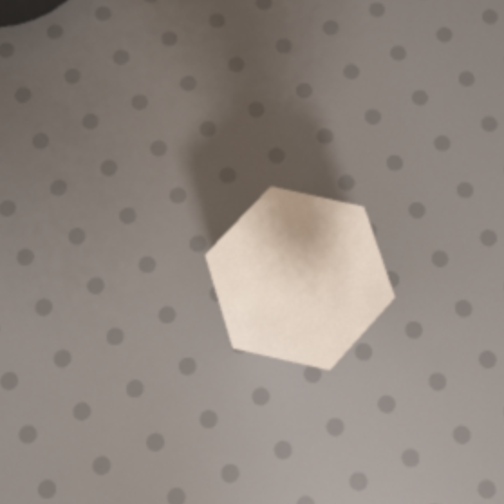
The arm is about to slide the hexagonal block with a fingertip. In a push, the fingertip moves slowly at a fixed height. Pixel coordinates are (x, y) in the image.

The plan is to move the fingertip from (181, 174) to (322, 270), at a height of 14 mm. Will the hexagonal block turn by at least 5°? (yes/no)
yes
